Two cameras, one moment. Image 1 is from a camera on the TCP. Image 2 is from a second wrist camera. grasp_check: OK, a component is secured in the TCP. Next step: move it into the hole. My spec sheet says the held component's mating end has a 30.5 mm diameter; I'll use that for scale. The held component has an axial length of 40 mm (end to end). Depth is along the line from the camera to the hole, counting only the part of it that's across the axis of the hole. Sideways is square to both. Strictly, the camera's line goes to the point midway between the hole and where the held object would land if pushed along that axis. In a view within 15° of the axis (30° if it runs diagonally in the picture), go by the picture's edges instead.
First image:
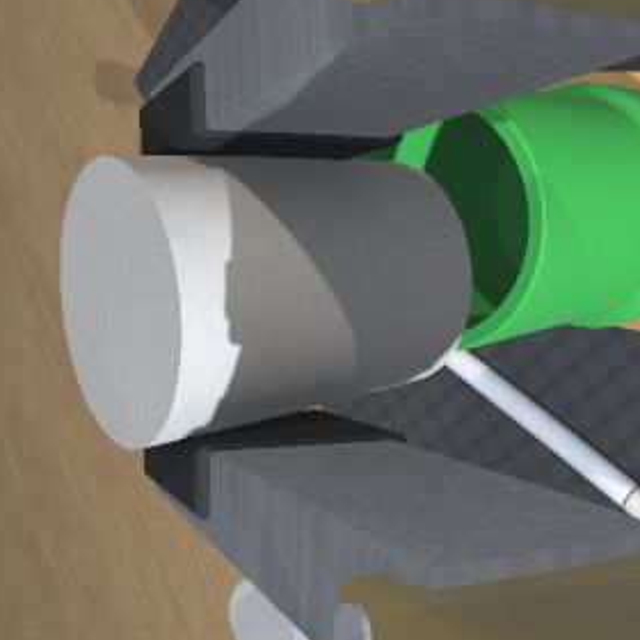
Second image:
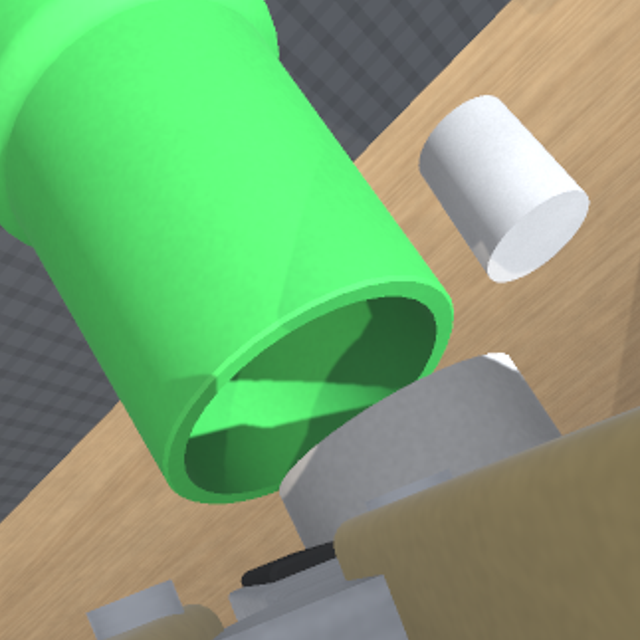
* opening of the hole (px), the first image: (430, 217)
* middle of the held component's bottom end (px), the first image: (395, 271)
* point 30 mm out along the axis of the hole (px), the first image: (269, 230)
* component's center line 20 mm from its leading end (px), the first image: (268, 285)
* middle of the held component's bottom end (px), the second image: (393, 431)
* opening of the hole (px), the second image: (311, 404)
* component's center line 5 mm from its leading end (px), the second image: (415, 470)
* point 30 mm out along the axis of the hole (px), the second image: (458, 632)
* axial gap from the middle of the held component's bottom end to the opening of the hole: 6.5 mm
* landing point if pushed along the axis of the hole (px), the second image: (363, 386)
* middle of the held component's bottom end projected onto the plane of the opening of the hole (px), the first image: (425, 267)
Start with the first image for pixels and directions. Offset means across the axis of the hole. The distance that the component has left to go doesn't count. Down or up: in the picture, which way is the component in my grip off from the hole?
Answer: down
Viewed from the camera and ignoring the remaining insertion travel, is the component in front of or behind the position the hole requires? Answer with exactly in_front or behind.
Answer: behind
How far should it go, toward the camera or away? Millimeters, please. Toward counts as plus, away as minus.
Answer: +2.0 mm
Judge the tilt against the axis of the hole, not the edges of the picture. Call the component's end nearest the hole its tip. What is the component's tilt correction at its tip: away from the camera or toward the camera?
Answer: The tip needs 9.8° away from the camera.
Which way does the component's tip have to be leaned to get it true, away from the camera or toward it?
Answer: Away
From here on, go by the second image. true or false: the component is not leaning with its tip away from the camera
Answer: true
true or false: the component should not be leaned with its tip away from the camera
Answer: false
